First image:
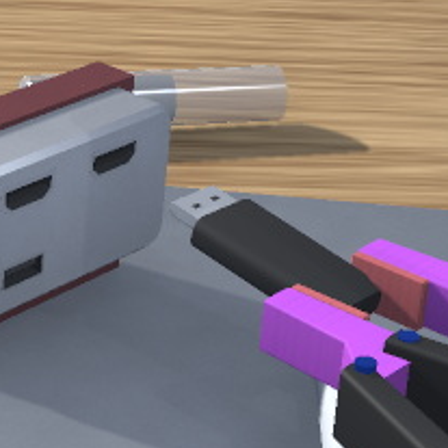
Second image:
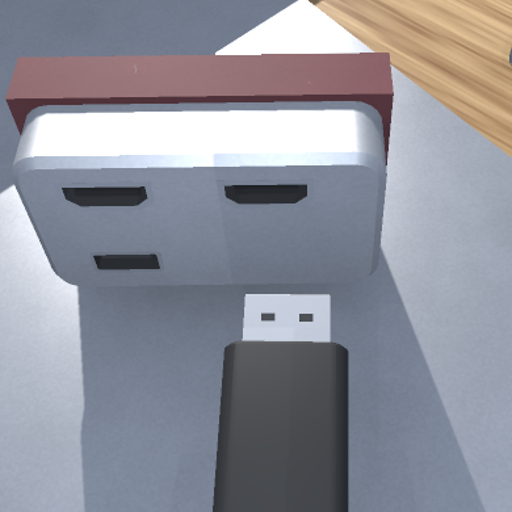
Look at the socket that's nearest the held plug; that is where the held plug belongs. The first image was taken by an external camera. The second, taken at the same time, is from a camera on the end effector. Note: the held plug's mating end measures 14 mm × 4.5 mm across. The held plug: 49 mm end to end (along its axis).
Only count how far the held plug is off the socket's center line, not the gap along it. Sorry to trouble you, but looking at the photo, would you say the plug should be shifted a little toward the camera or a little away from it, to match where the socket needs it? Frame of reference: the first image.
toward
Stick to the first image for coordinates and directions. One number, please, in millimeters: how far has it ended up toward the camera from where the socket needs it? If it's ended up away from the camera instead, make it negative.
-5.7 mm
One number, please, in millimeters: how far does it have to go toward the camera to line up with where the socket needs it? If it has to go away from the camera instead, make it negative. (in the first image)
+5.7 mm
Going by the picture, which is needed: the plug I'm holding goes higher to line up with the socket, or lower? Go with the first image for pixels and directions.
higher
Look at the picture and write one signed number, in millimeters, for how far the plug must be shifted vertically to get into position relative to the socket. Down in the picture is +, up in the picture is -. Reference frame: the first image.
-2.3 mm
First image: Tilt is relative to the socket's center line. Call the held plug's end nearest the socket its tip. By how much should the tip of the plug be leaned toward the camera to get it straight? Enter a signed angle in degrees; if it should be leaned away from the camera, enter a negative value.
-3.1°
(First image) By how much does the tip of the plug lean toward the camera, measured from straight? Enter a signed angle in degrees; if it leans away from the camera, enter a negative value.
3.1°
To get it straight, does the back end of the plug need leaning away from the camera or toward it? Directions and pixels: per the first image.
Toward the camera
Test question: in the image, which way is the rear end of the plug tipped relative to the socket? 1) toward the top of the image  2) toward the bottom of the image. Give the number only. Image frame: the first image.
2
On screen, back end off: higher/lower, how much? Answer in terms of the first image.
Lower, 9.3°
